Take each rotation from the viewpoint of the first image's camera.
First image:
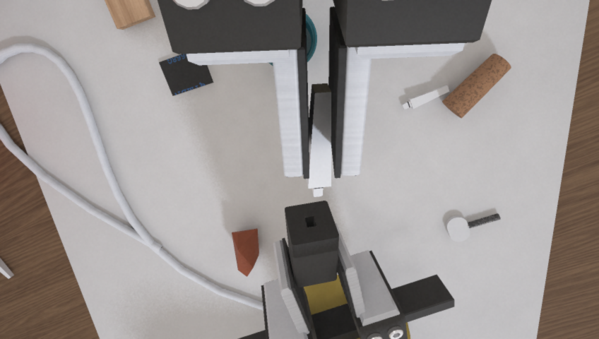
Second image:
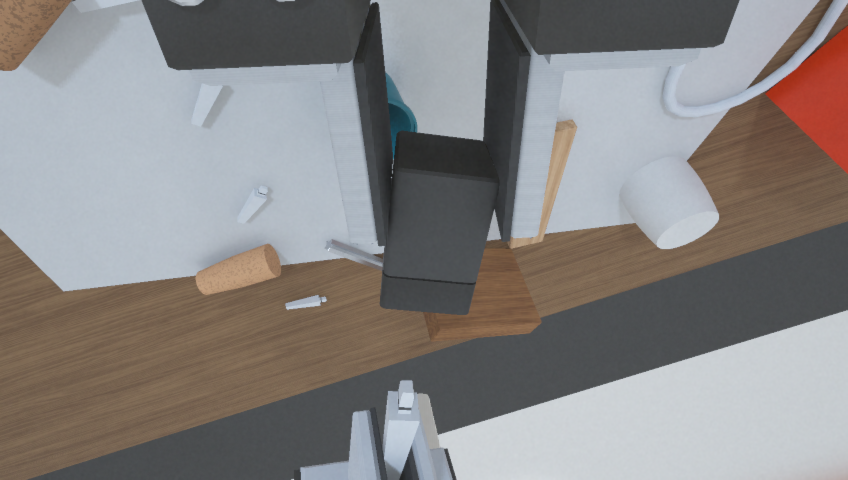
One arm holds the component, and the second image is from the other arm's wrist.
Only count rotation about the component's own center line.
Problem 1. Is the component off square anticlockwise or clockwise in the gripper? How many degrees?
Anticlockwise, 9°

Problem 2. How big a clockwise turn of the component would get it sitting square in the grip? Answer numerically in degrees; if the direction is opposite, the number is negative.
9

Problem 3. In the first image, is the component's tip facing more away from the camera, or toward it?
Away
